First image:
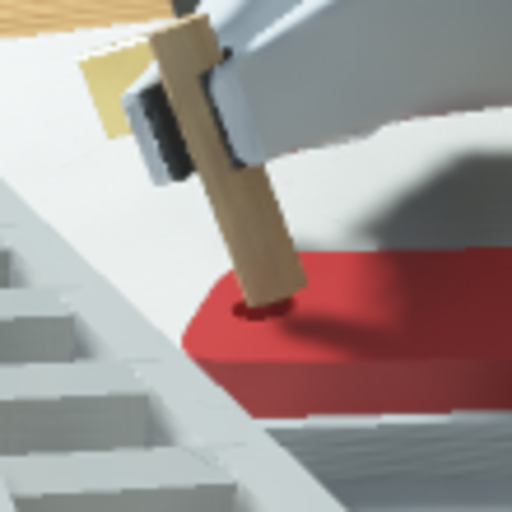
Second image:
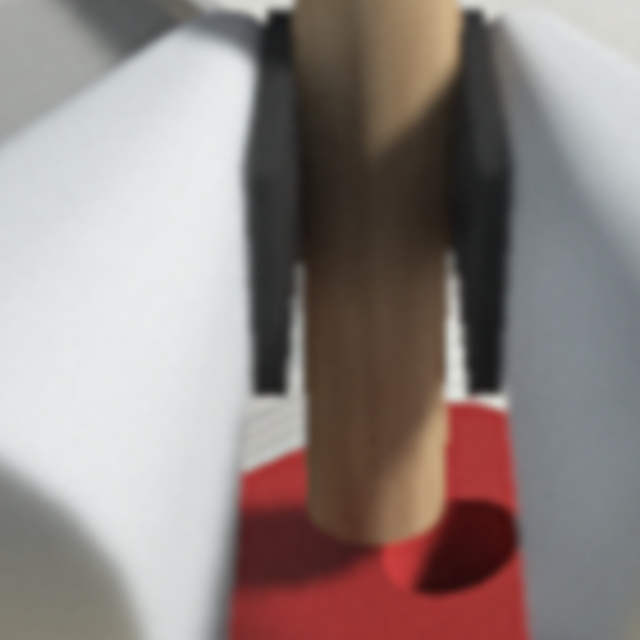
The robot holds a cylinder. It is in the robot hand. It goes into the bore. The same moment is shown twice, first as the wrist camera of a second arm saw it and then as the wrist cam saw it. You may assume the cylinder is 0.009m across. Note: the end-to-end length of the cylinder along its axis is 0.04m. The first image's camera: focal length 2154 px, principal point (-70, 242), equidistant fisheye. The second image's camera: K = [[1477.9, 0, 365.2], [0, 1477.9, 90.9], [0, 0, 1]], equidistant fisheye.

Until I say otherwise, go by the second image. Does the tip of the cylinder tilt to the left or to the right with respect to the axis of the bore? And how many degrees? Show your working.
Tip at (374, 498)
30 mm back along its center line: (375, 86)
If it were straight, that would be at (228, 103)
The difference has a component of 144.2 px to the right
At about 17.91 px/mm, that's 144.2 / 17.91 = 8.1 mm
Its top leans asin(8.1 / 30) = 16° that way, so its tip points to the left
Answer: Left, 16 degrees
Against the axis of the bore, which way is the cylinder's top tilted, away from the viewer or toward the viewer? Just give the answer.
Toward
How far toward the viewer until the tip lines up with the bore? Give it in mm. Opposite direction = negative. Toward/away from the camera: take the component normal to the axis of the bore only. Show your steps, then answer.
The second image: tip at (374, 498), bore at (452, 545)
The first image: tip at (277, 293), bore at (264, 306)
Let g be the gap along the axis, d the offset away from the second image's camera, and s the offset to the right in the second image
s ≈ -3.8 mm
In the second image it looks 4.6 mm out along the axis: 0.75 g + 0.66 d + 0.02 s = 4.6
In the first image it looks 1.6 mm out along the axis: 0.92 g - 0.36 d + 0.18 s = 1.6
Solving: g = 3.6 mm, d = 3.0 mm
Answer: 3.0
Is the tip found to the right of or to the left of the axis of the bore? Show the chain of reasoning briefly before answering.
Tip at (374, 498), bore at (452, 545)
Gap along the axis ≈ 3.6 mm
Pushed straight in, it lands at (388, 537)
Its miss has a component of 57.4 px to the left
Scale that way ≈ 15.04 px/mm
Offset = 57.4 / 15.04 = 3.8 mm
Answer: Left
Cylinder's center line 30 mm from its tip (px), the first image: (201, 89)
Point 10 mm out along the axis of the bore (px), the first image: (254, 240)
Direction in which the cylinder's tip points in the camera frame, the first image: [0.37, 0.92, 0.13]
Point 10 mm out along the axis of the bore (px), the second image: (413, 431)
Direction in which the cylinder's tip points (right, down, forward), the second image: [0.00, 0.90, 0.43]
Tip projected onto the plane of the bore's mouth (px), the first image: (280, 316)
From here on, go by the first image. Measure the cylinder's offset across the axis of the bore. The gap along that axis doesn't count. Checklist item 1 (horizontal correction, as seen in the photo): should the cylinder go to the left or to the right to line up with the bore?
Left
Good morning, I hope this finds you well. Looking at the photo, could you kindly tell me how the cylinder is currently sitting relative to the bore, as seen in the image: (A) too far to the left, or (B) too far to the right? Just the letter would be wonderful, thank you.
B
